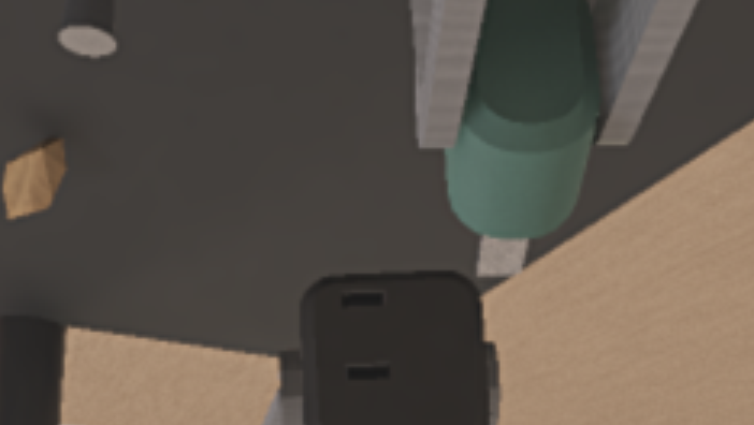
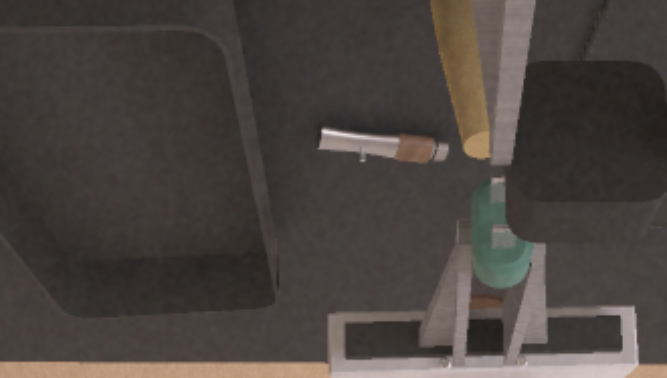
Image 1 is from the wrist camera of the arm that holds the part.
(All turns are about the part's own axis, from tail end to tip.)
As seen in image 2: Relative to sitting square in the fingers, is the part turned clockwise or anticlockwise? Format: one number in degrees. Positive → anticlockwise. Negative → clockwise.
0
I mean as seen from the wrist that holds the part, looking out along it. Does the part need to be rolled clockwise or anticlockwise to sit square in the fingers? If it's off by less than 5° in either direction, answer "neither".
neither
